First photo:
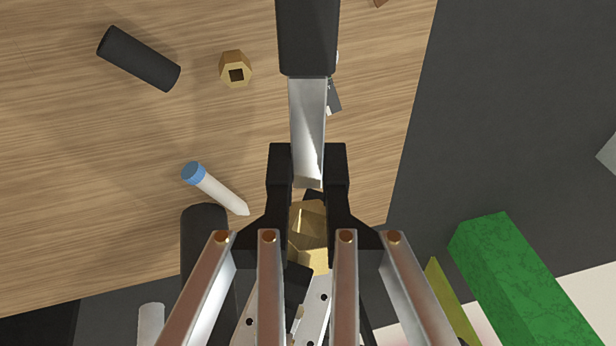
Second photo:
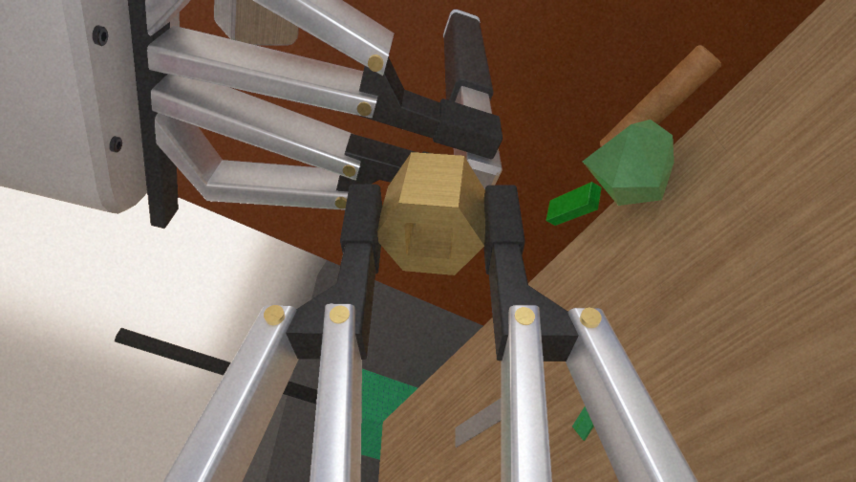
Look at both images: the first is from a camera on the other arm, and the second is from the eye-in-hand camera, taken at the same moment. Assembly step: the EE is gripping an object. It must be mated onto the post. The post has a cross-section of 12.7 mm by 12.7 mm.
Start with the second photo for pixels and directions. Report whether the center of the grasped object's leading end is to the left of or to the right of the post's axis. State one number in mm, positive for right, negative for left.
-13.6
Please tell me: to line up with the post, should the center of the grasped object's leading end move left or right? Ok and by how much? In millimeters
Right, 13.6 mm
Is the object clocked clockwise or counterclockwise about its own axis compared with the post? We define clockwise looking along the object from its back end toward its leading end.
Counterclockwise
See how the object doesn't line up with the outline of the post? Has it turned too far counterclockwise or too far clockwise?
counterclockwise
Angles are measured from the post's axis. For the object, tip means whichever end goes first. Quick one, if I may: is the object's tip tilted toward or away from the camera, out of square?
Toward
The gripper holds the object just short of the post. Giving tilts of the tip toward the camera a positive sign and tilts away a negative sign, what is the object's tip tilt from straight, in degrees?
+2.4°
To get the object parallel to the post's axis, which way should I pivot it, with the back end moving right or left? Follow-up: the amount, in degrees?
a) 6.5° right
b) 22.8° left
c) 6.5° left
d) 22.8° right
a
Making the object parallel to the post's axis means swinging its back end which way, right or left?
Right
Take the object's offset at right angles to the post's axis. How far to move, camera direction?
6.8 mm away from the camera.
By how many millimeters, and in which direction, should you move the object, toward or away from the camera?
6.8 mm away from the camera
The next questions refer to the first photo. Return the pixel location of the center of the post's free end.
[307, 179]
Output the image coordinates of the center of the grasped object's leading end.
[309, 223]
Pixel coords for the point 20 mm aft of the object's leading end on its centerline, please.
[306, 248]
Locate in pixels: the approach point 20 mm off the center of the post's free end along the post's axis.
[307, 205]
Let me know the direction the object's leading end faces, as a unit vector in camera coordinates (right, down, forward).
[0.08, -0.71, -0.70]
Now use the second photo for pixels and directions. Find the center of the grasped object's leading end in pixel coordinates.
[437, 189]
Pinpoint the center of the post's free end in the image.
[478, 182]
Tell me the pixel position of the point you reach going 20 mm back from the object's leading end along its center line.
[429, 233]
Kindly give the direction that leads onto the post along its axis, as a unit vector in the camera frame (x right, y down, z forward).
[0.01, -0.67, 0.74]
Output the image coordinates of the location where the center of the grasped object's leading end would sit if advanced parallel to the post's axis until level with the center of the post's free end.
[437, 167]
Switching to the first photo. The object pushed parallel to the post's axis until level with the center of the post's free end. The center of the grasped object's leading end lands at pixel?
[310, 208]
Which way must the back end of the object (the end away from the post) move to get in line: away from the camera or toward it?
Away from the camera
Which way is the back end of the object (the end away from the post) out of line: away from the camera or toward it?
Toward it
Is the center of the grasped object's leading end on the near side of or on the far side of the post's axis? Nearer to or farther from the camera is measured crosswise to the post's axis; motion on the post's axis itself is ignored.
Near side
